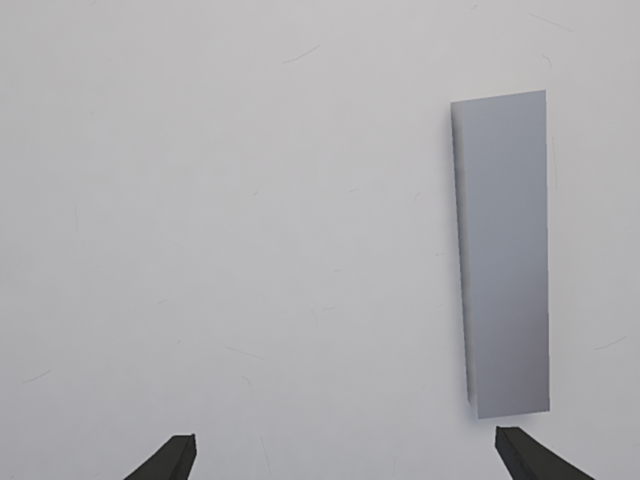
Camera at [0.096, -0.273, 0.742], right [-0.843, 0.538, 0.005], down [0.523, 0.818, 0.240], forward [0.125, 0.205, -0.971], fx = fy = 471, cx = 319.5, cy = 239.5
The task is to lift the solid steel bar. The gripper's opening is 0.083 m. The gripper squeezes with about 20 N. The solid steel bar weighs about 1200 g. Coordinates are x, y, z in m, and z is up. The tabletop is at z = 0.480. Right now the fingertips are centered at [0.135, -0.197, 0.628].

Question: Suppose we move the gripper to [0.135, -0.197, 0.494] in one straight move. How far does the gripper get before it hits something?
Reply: All the way
